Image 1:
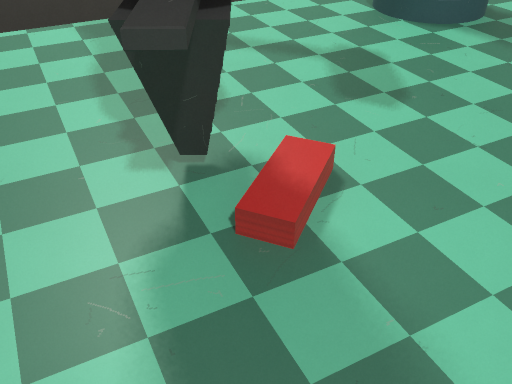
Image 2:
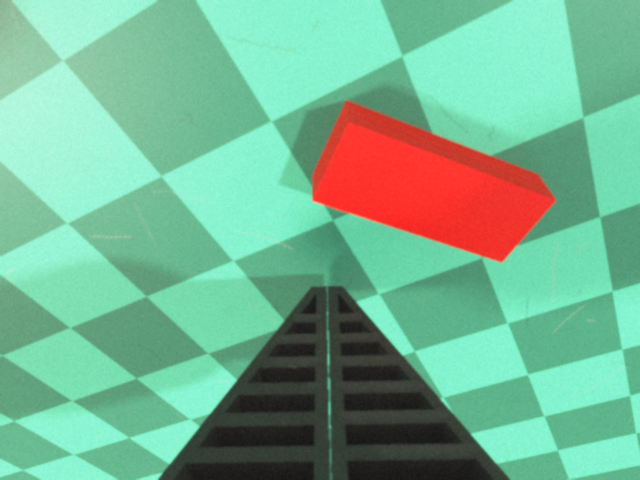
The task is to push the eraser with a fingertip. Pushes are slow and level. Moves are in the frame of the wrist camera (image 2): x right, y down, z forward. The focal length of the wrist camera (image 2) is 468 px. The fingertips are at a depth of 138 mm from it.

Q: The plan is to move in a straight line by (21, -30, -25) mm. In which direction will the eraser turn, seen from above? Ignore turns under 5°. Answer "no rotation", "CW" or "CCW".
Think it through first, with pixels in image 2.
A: The push goes from (327, 299) to (415, 187).
In image 2, it goes mostly up.
The center of mass is at (429, 187).
The push's line passes left of the center of mass.
Pushing up, left of the center of mass, turns it clockwise.
Answer: CW

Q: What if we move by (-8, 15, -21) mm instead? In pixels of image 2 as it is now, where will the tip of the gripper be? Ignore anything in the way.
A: (297, 369)

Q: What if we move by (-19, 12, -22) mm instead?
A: (251, 358)

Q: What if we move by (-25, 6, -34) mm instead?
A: (219, 346)

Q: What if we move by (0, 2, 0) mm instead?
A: (327, 306)

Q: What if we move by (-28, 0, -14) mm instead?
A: (224, 306)
